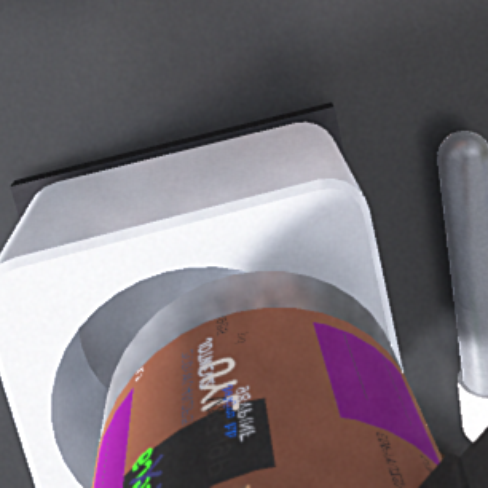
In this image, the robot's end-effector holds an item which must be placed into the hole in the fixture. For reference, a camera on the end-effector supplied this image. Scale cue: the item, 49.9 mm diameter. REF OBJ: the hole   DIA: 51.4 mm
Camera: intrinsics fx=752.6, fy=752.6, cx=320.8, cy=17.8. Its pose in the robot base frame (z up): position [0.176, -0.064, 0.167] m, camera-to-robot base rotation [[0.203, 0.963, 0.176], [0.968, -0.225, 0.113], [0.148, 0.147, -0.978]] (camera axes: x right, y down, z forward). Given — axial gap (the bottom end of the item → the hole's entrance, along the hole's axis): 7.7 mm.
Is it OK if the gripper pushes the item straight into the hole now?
No. Move the item 10.0 mm left and 4.1 mm farther from the camera. Then push it straight in.
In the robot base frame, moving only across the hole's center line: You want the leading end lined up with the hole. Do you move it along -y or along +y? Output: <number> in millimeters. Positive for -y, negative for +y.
10.6
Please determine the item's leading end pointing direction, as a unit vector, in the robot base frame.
[-0.02, -0.02, -1.00]
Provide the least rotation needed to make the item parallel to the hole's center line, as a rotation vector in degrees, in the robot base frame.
[1, -1, 0]
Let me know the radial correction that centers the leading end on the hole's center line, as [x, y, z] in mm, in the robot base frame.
[2.2, -10.6, 0.0]
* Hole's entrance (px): (198, 400)
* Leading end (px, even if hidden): (256, 400)
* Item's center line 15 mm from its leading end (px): (265, 465)
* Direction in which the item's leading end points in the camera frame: [-0.17, -0.16, 0.97]
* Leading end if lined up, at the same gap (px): (198, 429)
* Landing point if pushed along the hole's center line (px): (253, 373)
